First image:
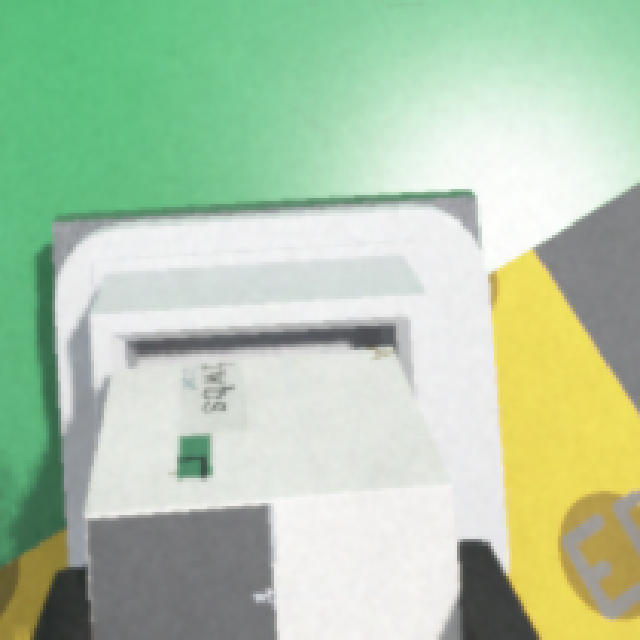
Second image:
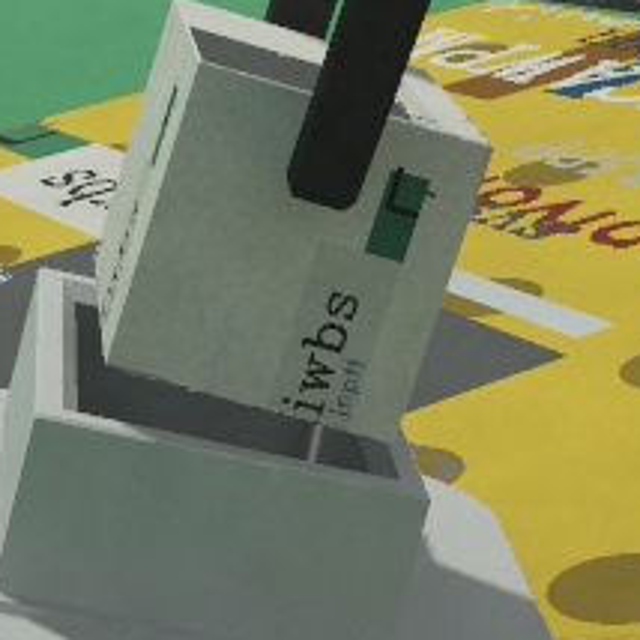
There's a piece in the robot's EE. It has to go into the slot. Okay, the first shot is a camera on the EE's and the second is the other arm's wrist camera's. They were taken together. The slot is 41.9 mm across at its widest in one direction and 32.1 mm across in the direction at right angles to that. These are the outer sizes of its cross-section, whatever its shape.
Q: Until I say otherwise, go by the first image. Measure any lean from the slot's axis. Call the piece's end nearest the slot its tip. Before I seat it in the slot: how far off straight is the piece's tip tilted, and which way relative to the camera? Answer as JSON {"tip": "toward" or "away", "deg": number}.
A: {"tip": "toward", "deg": 3}
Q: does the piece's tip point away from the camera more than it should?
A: no
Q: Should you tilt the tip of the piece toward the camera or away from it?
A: away
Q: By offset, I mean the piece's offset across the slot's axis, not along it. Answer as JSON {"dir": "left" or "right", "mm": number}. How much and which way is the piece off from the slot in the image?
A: {"dir": "left", "mm": 1.3}
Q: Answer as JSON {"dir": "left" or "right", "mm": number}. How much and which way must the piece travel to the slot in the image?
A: {"dir": "right", "mm": 1.3}
